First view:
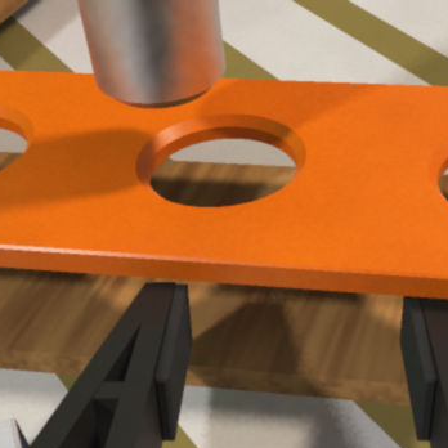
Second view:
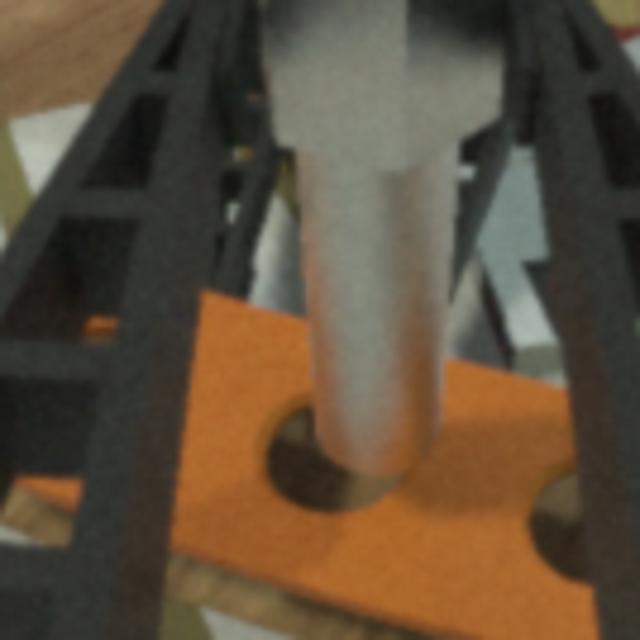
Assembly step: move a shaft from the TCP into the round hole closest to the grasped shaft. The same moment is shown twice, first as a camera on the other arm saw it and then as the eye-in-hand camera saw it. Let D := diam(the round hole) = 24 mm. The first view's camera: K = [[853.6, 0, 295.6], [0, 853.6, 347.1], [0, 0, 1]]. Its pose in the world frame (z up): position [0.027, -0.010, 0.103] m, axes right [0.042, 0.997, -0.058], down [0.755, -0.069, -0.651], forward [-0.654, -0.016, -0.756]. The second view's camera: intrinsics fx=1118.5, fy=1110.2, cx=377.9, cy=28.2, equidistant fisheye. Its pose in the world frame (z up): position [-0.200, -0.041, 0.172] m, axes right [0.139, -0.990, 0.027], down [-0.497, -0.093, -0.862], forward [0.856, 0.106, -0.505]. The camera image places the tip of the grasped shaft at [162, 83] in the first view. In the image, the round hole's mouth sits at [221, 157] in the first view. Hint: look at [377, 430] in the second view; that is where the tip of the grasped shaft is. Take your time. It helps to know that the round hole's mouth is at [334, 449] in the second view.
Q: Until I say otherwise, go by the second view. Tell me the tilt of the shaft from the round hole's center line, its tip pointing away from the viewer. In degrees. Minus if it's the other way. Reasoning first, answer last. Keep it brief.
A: If it were straight, the shaft would be seen about 34° from end-on
It's seen about 34° from end-on
Its back end leans 34 - 34 = 0°
So: 0

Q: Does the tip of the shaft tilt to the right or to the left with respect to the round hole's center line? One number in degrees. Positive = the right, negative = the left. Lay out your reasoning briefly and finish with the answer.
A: Tip at [377, 430]
50 mm back along its center line: [377, 206]
If it were straight, that would be at [377, 206]
The difference has a component of 0.0 px to the right
At about 7.97 px/mm, that's 0.0 / 7.97 = 0.0 mm
Its back end leans asin(0.0 / 50) = 0° that way
So: 0

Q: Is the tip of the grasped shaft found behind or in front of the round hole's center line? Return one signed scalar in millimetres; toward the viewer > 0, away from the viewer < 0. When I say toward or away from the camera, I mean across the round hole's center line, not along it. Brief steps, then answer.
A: The second view: tip at [377, 430], round hole at [334, 449]
The first view: tip at [162, 83], round hole at [221, 157]
Let g be the gap along the axis, d the offset away from the second view's camera, and s the offset to the right in the second view
s ≈ 7.0 mm
In the second view it looks 2.6 mm out along the axis: 0.55 g + 0.83 d - 0.03 s = 2.6
In the first view it looks 11.8 mm out along the axis: 0.85 g - 0.52 d - 0.04 s = 11.8
Solving: g = 11.6 mm, d = -4.3 mm
So: 4.3
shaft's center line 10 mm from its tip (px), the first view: [151, 18]
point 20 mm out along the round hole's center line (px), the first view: [206, 34]
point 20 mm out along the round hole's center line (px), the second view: [331, 379]
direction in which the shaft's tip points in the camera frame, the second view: [0.00, 0.82, 0.57]
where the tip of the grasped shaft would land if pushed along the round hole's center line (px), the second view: [377, 469]
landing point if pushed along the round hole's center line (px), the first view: [173, 150]

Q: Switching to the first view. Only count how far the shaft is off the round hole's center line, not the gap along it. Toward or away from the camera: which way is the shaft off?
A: Away from the camera

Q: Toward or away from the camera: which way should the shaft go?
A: Toward the camera
